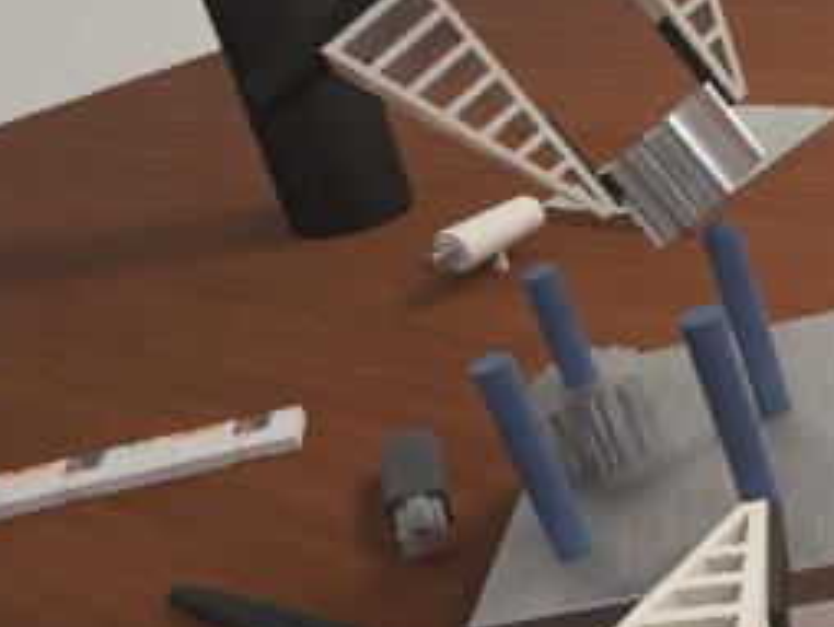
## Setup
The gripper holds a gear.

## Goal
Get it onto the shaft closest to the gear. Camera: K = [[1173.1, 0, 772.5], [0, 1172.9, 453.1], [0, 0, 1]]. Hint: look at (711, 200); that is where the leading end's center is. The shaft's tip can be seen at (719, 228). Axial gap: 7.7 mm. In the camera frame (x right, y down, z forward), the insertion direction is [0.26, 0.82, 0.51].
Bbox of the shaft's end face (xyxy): [700, 219, 738, 237]
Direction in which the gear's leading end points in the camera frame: [0.64, 0.72, 0.27]
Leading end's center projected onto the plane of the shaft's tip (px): (720, 230)
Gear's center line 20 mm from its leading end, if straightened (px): (685, 119)

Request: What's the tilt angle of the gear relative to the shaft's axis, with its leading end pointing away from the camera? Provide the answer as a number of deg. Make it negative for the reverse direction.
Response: -13

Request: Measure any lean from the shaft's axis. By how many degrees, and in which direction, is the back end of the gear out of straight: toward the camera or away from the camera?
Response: 13°, away from the camera

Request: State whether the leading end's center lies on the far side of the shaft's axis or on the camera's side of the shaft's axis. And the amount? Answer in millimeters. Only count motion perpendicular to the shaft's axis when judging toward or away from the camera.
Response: Unclear from this view: somewhere between 8.0 mm to the camera's side and 2.0 mm to the far side. I'd look again from closer, or from another side.

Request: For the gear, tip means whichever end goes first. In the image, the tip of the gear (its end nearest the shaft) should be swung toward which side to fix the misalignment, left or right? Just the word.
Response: left

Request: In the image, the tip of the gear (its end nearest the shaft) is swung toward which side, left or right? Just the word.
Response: right
